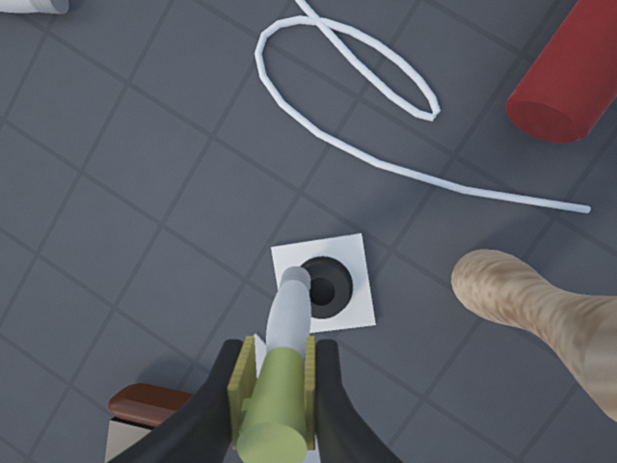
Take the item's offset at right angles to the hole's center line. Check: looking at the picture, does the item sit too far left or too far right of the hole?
Too far left
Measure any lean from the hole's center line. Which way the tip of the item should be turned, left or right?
It should be turned to the right.
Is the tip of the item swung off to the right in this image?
No.
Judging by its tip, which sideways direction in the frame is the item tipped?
Left
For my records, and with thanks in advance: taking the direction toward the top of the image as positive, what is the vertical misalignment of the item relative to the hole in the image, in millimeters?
+7 mm
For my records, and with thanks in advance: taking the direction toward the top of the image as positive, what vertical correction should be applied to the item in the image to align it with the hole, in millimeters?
-7 mm
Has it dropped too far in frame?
No
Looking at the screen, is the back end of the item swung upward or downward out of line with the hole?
downward
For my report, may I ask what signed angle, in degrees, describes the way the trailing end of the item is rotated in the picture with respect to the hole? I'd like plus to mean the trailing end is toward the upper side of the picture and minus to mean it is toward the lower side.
-17°
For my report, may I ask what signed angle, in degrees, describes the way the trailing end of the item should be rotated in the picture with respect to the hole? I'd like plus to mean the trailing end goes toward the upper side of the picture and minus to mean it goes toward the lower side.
+17°
